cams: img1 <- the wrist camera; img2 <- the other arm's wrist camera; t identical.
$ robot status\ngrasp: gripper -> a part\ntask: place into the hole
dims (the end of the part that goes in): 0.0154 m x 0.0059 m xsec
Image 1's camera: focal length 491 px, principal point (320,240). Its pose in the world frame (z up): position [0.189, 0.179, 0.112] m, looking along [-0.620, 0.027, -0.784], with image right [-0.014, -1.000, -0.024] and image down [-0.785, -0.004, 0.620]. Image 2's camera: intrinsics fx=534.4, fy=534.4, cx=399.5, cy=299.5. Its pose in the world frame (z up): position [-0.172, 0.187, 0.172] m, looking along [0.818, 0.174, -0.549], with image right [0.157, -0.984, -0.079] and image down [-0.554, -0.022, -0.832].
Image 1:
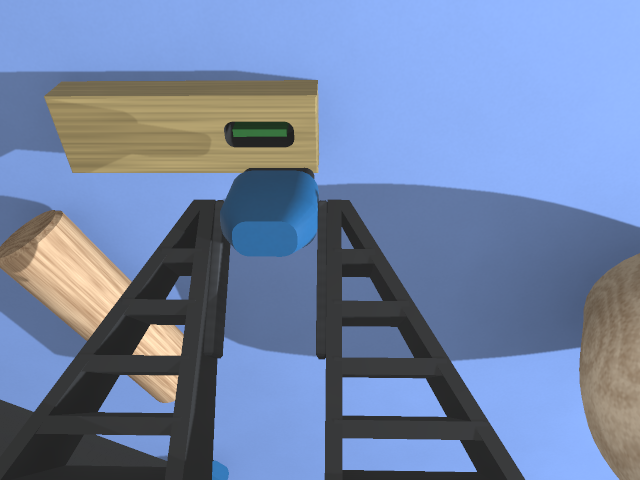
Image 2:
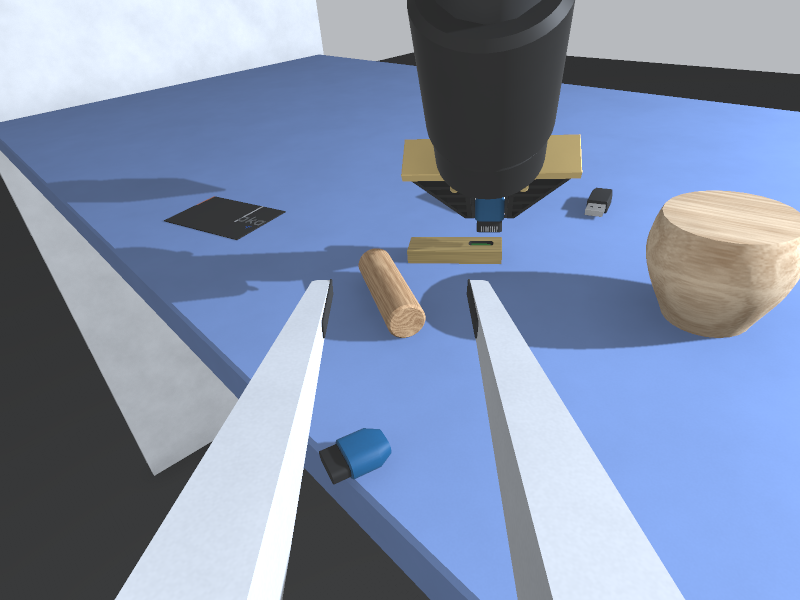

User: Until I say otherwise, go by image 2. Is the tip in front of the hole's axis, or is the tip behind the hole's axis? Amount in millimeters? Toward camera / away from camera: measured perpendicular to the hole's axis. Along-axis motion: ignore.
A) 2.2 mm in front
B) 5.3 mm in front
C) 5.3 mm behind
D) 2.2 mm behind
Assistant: B
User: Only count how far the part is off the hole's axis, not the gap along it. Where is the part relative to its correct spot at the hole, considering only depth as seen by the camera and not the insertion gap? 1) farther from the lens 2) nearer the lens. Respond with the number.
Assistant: 2
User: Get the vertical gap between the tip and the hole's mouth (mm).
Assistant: 11.3
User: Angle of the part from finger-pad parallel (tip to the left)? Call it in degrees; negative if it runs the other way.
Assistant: 0
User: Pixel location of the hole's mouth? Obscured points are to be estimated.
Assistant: (481,243)
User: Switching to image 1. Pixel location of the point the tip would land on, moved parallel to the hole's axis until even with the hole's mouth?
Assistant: (283,155)
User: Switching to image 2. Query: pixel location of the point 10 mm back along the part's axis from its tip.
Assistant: (489,215)
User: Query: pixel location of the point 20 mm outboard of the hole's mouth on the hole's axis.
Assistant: (481,214)
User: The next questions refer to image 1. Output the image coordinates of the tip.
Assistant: (278,180)
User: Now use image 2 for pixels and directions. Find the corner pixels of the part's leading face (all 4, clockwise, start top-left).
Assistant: (476,229), (501,229), (501,232), (476,232)
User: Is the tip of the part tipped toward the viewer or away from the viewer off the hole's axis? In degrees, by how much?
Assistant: 9° toward
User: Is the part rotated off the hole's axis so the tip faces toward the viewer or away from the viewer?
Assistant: toward
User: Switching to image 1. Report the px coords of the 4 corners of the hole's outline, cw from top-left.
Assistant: (222,121), (293,121), (294,147), (226,147)
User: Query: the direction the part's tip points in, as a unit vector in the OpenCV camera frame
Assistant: [0.02, -0.50, 0.87]
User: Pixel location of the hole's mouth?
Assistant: (259,134)
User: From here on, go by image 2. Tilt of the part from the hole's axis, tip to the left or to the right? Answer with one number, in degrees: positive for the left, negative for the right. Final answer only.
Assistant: 0
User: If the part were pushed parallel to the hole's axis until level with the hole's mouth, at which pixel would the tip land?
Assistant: (488,247)
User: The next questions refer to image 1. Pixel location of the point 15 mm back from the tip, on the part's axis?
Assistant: (271,211)
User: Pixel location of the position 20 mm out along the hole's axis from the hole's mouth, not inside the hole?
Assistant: (247,180)
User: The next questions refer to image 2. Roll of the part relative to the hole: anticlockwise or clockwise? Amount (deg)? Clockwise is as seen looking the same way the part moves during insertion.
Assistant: 0°
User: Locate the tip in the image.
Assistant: (489,231)
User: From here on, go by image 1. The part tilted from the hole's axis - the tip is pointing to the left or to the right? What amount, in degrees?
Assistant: 2° right
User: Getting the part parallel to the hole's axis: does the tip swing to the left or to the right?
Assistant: left
